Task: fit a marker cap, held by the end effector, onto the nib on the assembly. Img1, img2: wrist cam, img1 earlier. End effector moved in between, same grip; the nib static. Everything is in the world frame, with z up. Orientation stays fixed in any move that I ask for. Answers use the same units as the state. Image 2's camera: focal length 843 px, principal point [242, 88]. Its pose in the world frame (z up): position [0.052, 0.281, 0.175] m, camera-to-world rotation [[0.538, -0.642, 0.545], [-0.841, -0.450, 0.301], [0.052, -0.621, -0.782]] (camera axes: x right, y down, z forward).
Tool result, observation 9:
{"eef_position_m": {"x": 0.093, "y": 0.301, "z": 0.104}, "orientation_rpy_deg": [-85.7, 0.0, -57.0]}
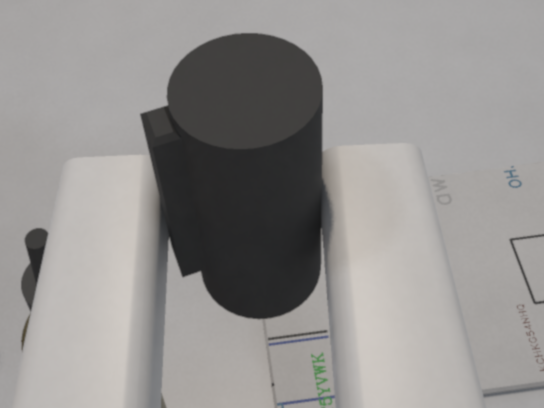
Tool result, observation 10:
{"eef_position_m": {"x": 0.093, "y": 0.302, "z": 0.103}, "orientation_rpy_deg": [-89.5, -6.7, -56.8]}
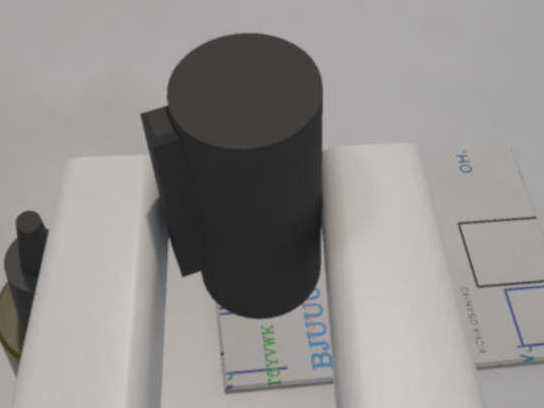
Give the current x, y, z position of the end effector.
{"x": 0.093, "y": 0.302, "z": 0.103}

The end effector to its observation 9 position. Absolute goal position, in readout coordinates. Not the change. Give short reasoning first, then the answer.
Now at {"x": 0.093, "y": 0.302, "z": 0.103}
Move by {"x": 0.000, "y": -0.001, "z": 0.001}
x: 0.093 + 0.000 = 0.093
y: 0.302 - 0.001 = 0.301
z: 0.103 + 0.001 = 0.104
Answer: {"x": 0.093, "y": 0.301, "z": 0.104}
